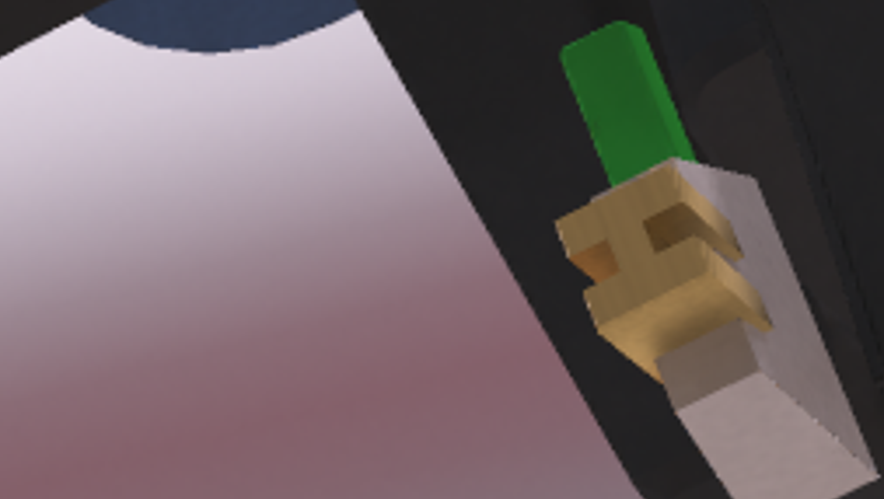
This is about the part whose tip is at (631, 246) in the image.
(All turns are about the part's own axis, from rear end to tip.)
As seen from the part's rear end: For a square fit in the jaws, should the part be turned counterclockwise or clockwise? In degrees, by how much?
0 degrees
